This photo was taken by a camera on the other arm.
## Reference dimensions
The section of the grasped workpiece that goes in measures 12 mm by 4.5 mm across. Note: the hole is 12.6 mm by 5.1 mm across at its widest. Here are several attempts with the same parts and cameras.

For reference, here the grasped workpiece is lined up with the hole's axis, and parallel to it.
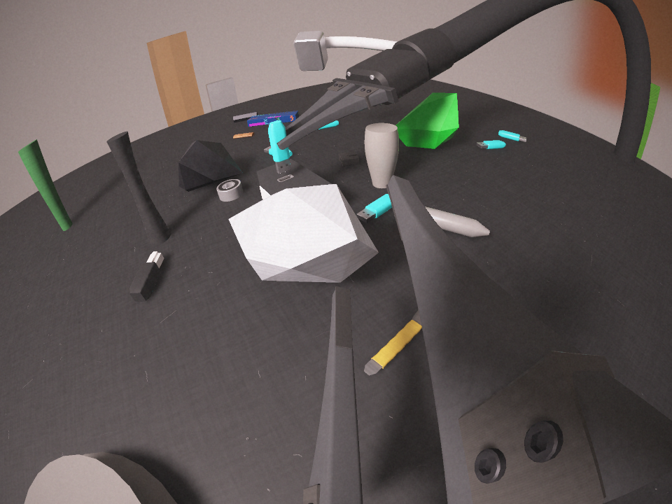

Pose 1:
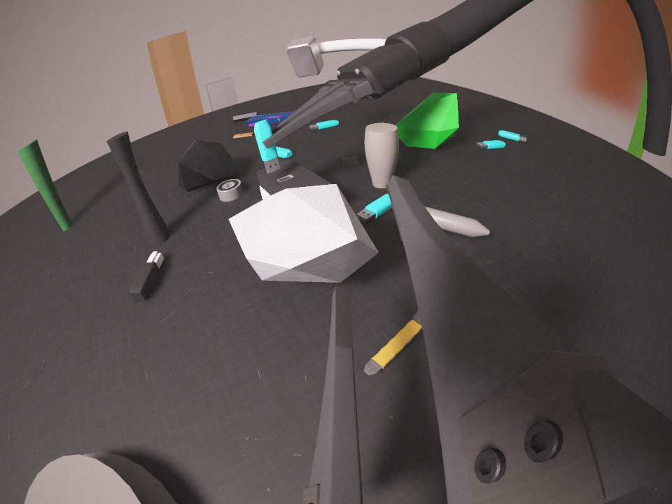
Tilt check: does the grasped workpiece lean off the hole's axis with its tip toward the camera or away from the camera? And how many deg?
toward, 7 degrees
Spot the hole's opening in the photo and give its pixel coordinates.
(285, 178)
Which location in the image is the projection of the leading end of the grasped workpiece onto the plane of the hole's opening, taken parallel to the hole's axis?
(275, 179)

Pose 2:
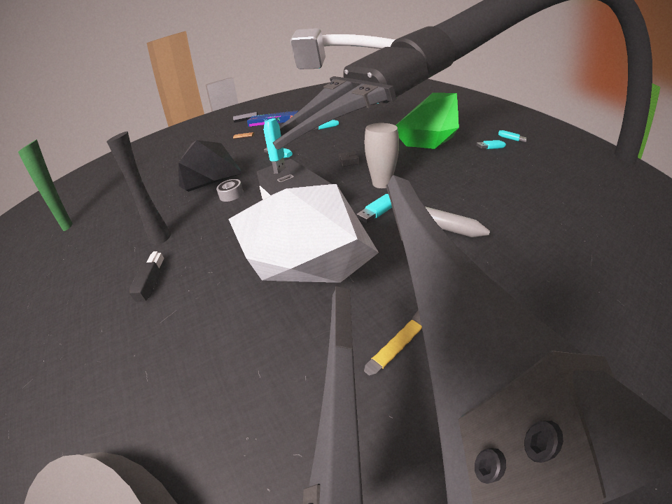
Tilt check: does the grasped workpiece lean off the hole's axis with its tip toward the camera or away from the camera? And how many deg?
toward, 2 degrees
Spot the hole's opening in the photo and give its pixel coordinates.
(285, 178)
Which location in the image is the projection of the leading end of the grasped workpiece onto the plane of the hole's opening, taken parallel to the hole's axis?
(282, 181)

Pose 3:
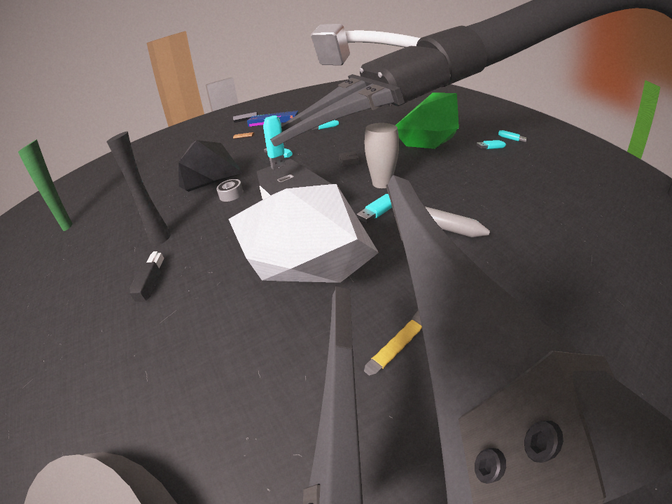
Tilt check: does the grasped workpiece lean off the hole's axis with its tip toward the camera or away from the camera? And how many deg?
away, 4 degrees
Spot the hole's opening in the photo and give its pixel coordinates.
(285, 178)
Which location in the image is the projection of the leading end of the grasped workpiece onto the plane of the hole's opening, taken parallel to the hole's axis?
(280, 180)

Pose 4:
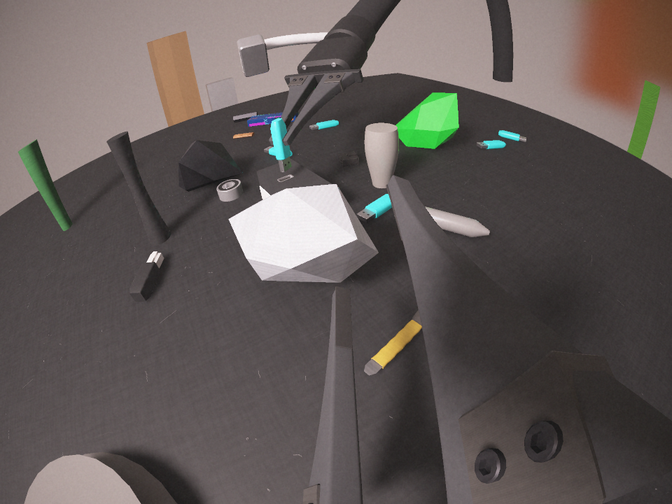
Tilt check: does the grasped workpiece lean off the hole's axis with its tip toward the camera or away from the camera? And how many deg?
toward, 2 degrees
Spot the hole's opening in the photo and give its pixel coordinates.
(285, 178)
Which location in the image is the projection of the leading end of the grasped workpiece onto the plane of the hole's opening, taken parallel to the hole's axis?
(287, 177)

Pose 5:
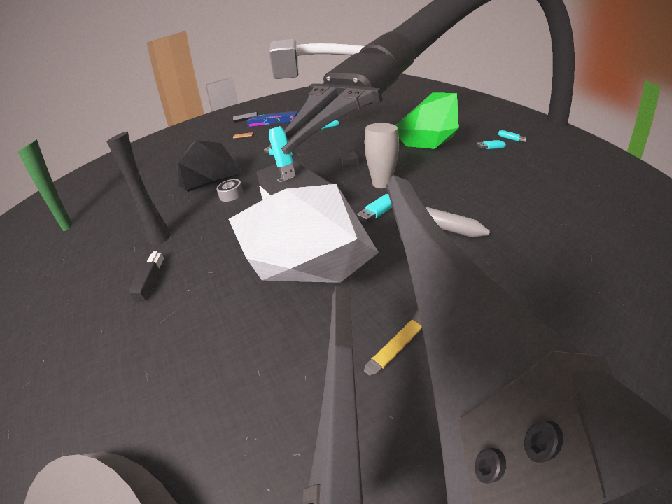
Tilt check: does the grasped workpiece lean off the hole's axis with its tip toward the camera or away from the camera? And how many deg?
toward, 15 degrees
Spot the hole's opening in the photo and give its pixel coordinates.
(285, 178)
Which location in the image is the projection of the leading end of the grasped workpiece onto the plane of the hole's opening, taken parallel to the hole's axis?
(289, 179)
